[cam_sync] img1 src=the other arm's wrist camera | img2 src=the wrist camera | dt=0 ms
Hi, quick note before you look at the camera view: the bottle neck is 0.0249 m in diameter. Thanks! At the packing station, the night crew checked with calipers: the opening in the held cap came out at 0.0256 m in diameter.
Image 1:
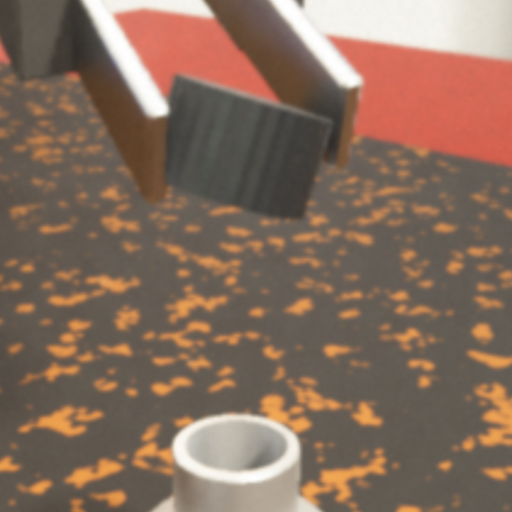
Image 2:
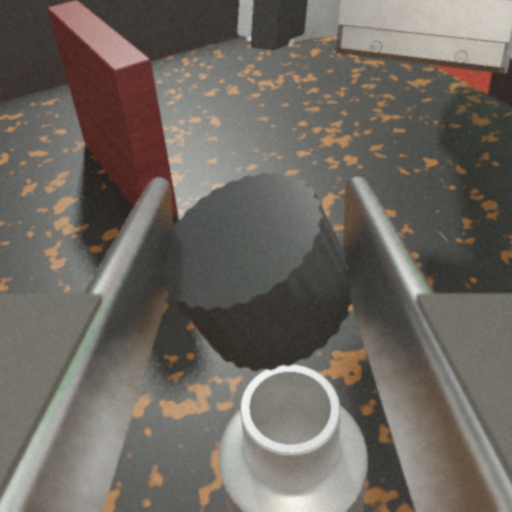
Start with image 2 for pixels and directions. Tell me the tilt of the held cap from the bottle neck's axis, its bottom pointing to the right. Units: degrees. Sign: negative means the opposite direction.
20
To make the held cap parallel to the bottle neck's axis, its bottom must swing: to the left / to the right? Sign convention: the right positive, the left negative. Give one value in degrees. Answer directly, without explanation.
-20
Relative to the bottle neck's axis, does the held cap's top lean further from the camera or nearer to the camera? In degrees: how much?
3° nearer
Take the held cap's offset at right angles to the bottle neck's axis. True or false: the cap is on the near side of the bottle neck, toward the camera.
True
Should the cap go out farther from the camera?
Yes
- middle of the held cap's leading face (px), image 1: [225, 194]
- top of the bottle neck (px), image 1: [236, 444]
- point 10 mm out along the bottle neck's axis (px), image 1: [236, 399]
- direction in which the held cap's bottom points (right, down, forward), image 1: [-0.29, 0.94, 0.19]
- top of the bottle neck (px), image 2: [289, 406]
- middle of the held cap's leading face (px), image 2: [277, 298]
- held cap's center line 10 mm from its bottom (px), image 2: [256, 265]
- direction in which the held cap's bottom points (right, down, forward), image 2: [0.40, 0.71, 0.58]
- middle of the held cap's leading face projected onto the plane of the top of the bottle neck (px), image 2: [286, 439]
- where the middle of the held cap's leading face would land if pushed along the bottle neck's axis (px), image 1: [226, 423]
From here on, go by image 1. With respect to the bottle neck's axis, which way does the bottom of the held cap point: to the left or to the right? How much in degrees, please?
17° left
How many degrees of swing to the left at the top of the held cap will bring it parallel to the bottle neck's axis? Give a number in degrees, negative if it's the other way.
17
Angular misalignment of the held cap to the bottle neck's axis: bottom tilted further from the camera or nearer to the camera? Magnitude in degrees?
11° nearer
